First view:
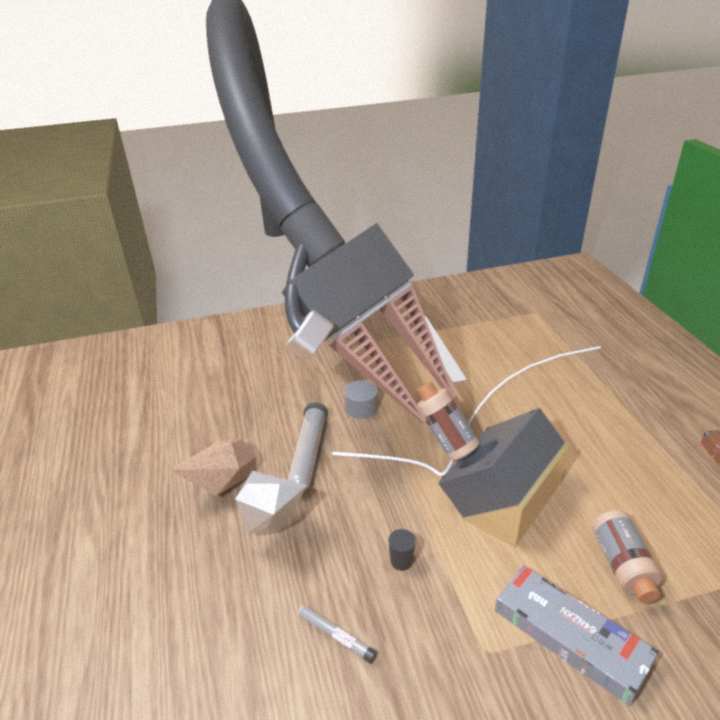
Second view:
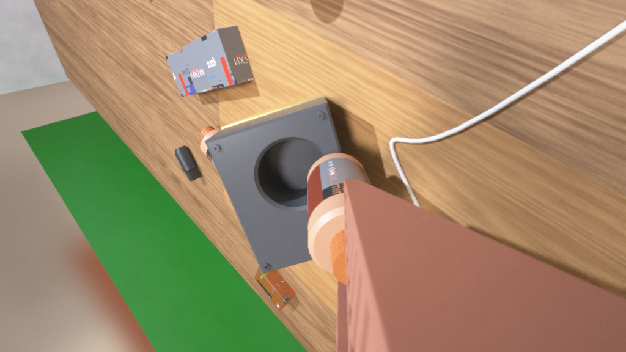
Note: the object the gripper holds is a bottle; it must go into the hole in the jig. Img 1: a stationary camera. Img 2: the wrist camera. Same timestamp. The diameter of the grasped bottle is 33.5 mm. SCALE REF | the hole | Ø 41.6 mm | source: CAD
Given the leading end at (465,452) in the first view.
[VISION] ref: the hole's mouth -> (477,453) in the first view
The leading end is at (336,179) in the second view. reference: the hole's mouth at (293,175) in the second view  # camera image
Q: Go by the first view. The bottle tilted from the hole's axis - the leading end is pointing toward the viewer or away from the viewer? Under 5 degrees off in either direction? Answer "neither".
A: neither
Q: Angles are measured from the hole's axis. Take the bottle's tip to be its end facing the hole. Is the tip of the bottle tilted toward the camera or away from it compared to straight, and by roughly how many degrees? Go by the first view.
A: Toward the camera, 2.0°
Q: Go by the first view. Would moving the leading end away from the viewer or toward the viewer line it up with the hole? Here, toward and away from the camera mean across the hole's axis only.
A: toward
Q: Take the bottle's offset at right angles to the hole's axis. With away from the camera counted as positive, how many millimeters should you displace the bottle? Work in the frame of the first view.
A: -23.3 mm
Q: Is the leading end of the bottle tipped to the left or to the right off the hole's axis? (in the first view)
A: left
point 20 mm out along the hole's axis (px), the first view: (464,435)
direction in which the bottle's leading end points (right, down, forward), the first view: [0.53, 0.85, 0.00]
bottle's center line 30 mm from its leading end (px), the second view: (342,204)
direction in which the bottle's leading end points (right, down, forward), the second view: [-0.02, -0.39, 0.92]
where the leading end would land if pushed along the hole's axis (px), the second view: (336,178)
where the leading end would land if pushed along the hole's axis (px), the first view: (466,453)
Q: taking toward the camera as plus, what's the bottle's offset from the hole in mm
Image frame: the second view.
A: -3.6 mm
